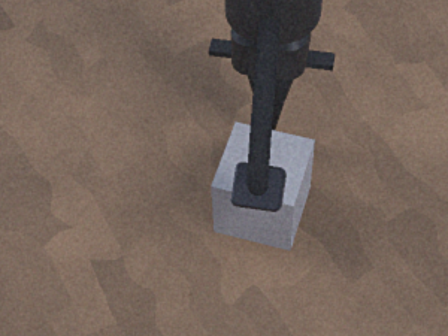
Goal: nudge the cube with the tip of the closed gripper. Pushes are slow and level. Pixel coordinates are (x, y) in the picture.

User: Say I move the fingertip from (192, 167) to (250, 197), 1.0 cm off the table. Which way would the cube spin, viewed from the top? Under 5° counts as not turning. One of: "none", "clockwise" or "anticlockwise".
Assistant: none
